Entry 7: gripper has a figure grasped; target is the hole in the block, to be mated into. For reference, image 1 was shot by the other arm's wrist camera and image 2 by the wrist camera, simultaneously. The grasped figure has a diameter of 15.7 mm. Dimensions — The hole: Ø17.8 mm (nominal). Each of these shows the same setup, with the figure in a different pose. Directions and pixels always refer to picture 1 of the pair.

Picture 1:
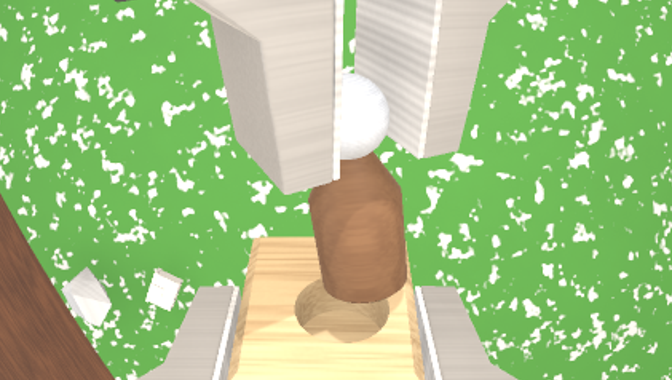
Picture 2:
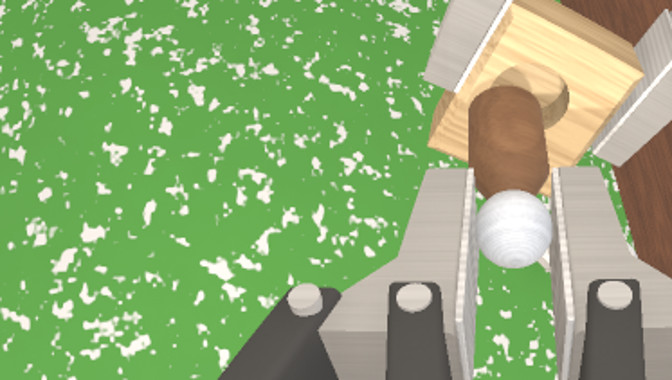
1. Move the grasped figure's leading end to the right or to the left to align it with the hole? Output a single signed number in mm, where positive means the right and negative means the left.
-4.1

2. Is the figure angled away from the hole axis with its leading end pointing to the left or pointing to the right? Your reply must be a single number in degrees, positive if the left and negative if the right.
-9

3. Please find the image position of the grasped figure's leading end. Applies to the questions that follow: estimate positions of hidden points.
(365, 279)

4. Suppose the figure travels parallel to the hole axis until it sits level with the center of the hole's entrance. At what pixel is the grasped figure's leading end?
(364, 294)

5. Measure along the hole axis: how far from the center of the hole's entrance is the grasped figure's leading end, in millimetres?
4.0 mm

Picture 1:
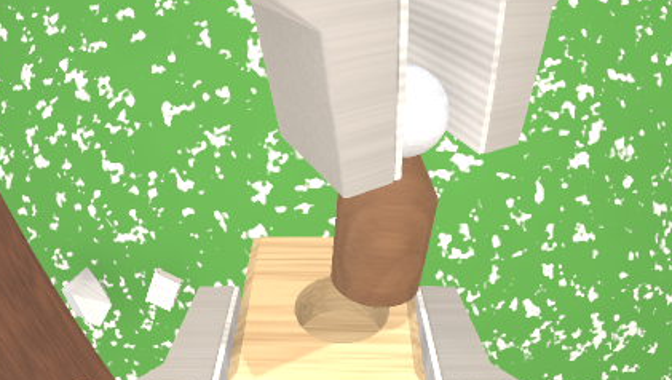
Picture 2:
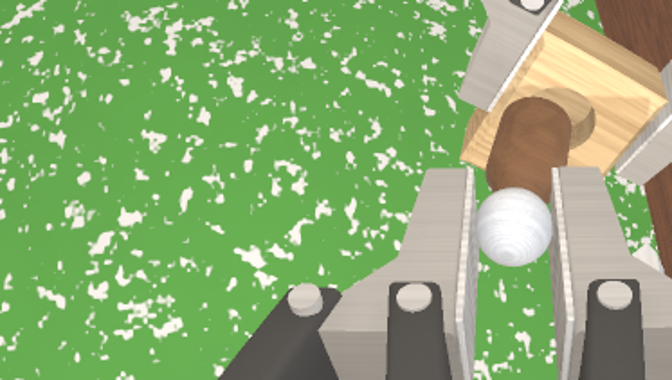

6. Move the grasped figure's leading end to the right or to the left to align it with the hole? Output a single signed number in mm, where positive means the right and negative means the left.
-5.7

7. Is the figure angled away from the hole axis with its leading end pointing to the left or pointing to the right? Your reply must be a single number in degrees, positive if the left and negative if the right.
3

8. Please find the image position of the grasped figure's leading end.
(375, 280)

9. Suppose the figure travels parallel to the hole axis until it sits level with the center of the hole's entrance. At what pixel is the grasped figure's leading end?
(372, 308)

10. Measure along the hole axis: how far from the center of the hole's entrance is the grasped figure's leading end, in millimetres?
7.3 mm

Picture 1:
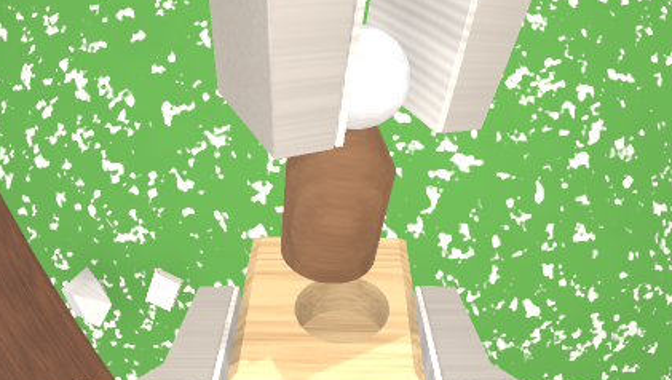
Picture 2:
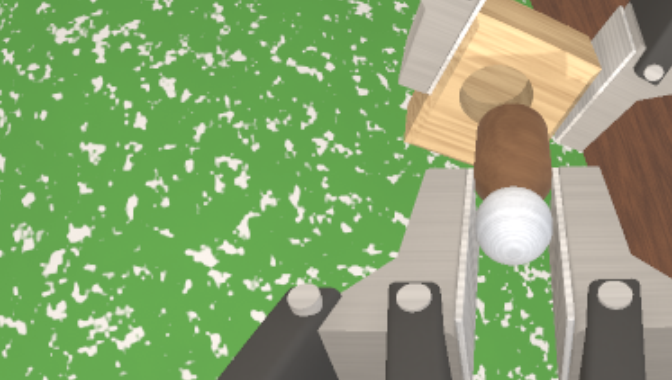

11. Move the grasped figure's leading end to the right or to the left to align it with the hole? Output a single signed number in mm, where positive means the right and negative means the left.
2.6

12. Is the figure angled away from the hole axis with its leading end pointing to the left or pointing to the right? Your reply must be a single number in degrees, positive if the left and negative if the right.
7

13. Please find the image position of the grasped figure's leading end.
(327, 251)

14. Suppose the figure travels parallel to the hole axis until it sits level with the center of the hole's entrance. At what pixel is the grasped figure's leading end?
(328, 310)

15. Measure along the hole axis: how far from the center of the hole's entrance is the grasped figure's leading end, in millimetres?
14.0 mm

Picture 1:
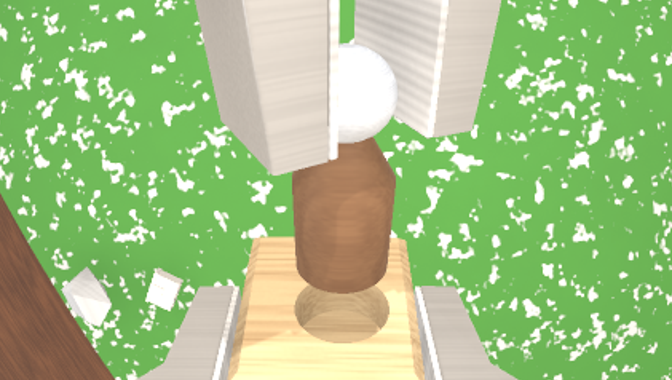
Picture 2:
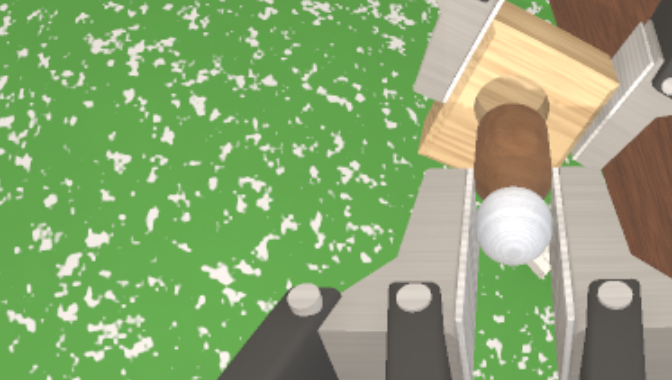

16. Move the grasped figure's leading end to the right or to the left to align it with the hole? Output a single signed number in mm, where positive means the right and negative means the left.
0.3

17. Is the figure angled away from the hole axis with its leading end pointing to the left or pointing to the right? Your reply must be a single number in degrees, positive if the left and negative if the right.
0

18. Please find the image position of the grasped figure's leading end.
(341, 264)

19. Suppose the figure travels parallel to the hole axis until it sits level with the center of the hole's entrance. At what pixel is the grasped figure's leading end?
(340, 305)

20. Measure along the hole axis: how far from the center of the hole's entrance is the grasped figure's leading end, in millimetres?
10.2 mm

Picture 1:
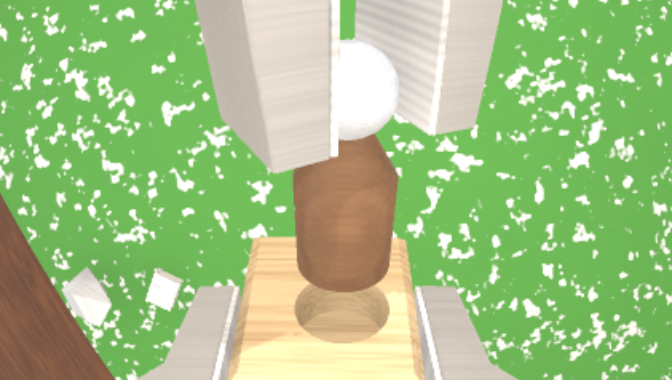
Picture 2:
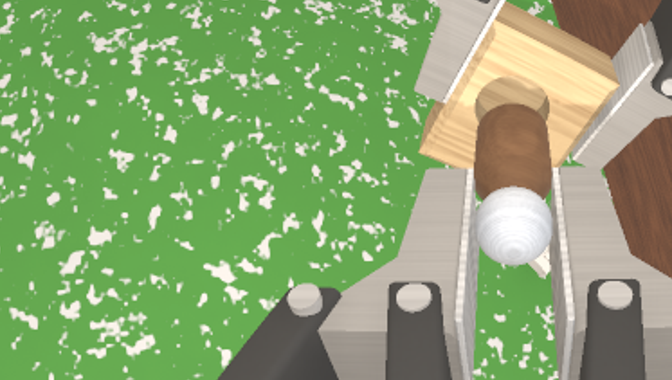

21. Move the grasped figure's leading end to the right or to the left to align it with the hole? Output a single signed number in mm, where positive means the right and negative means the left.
0.0

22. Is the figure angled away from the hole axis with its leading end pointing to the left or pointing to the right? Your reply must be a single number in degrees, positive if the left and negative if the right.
0

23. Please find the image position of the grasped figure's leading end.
(343, 262)

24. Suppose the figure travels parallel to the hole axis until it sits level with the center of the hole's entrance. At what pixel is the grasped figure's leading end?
(342, 307)

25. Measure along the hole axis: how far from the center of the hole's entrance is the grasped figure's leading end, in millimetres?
10.9 mm

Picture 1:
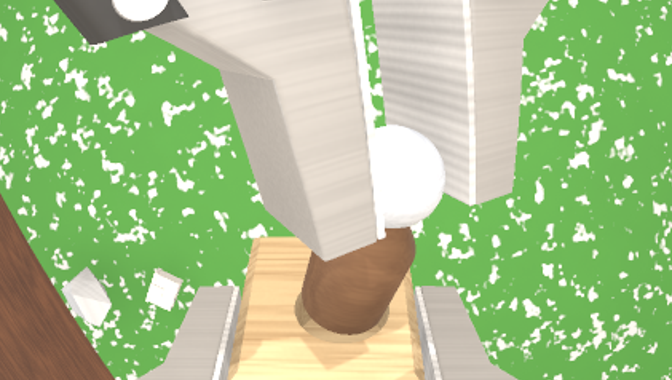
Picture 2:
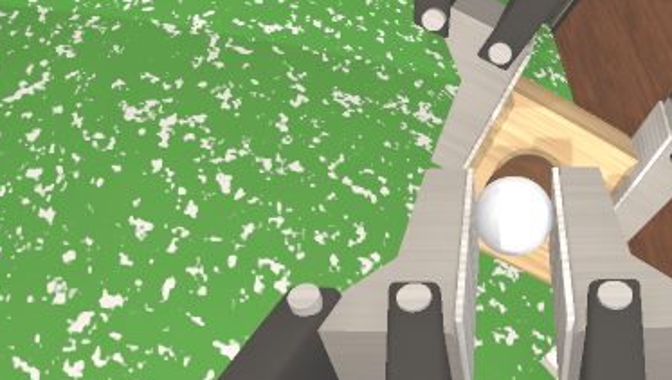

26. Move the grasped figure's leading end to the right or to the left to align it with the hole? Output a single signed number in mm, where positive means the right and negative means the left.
-0.2

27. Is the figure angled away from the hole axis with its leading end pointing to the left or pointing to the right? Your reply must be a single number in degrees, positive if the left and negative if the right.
12

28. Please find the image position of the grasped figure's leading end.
(343, 298)

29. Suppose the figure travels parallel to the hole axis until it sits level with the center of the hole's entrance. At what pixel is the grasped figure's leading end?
(343, 307)

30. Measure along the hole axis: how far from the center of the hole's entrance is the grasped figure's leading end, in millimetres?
2.3 mm
